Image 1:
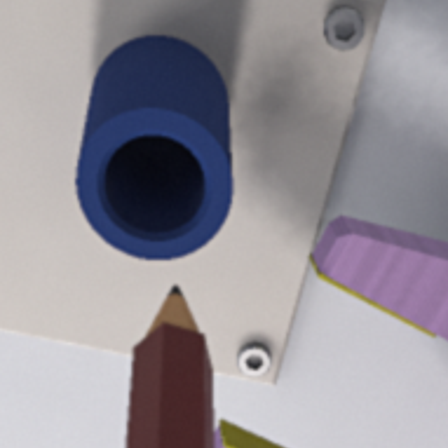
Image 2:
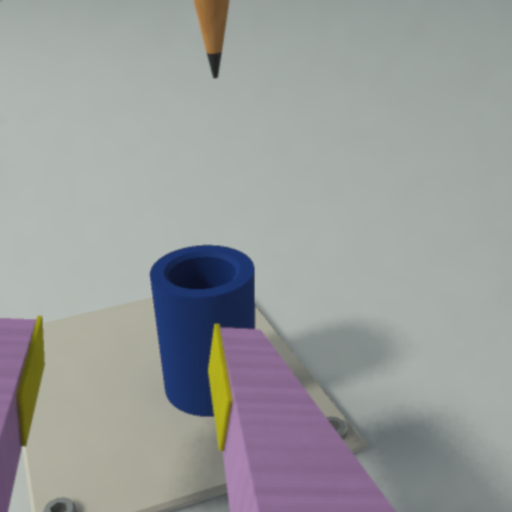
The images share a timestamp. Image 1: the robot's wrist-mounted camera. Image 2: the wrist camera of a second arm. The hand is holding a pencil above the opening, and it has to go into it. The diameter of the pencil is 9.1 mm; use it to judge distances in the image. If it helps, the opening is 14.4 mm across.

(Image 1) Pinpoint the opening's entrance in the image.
(154,187)
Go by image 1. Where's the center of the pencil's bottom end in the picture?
(175,288)
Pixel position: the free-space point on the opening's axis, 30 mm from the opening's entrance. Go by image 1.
(148,283)
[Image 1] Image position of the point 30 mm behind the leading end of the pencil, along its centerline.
(171,424)
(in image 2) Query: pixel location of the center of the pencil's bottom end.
(215,77)
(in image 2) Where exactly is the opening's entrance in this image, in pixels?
(201,269)
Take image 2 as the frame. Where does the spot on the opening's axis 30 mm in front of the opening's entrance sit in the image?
(191,126)
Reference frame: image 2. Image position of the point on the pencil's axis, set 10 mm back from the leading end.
(212,13)
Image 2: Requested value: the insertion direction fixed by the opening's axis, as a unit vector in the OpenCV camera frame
[0.07, 0.81, 0.59]
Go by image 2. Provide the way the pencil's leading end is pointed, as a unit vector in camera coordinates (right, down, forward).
[0.07, 0.81, 0.59]
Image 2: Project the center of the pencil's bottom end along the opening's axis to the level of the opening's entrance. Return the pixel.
(224,270)
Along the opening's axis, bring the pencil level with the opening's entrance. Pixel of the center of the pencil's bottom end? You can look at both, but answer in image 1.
(179,163)
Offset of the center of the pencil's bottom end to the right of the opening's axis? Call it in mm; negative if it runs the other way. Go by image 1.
+3.3
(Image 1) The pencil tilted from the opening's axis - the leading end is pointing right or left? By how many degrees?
0 degrees
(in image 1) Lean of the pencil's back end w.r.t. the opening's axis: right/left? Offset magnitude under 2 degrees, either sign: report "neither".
neither
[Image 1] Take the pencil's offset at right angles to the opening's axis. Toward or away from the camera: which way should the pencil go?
Away from the camera
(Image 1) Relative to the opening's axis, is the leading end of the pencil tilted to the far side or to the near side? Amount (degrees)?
0 degrees
